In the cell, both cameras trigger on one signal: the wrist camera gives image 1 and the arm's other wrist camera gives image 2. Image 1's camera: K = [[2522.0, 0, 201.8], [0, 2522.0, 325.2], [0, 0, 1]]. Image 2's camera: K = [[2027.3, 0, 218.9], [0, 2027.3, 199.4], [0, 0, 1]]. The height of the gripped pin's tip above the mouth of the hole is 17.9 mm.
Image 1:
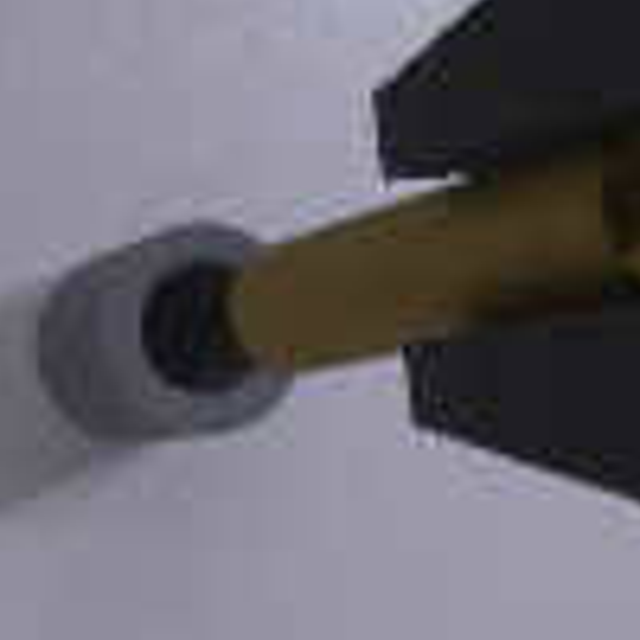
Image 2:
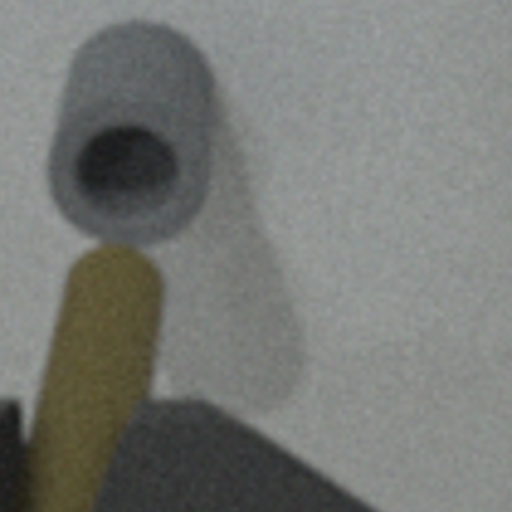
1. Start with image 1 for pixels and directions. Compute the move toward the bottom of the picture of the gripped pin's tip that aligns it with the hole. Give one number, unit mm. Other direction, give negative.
0.0

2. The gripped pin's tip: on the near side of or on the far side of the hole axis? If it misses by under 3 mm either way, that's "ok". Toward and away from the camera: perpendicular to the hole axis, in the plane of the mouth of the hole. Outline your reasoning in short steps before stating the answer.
Image 1: tip at (290, 308), hole at (205, 328)
Image 2: tip at (115, 287), hole at (128, 174)
Let g be the gap along the axis, d the offset away from image 1's camera, and s the offset downward in image 1
s ≈ 0.0 mm
In image 1 it looks 4.8 mm out along the axis: 0.3 g + 0.95 d = 4.8
In image 2 it looks 8.2 mm out along the axis: 0.43 g - 0.87 d - 0.25 s = 8.2
Solving: g = 17.9 mm, d = -0.6 mm
=> ok

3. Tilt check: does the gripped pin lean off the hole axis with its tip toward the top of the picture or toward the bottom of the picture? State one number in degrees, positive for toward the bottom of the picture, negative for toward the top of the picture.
0

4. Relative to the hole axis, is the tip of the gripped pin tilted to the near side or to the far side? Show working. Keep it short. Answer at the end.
If it were straight, the gripped pin would be seen about 20° from end-on
It's seen about 23° from end-on
Its back end leans 23 - 20 = 3° to the far side, so its tip points to the near side
=> near side

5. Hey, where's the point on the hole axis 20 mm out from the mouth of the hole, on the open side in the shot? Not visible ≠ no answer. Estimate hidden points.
(315, 301)

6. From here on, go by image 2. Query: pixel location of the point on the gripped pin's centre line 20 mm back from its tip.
(90, 423)

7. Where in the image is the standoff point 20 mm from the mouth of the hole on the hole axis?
(111, 293)

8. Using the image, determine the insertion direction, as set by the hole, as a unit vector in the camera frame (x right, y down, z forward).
[0.02, -0.43, 0.90]

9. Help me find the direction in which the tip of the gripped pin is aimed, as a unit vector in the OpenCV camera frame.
[0.03, -0.39, 0.92]

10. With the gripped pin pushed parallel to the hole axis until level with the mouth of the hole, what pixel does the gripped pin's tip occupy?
(130, 181)

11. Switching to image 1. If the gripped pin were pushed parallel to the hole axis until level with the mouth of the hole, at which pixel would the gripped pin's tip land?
(195, 331)
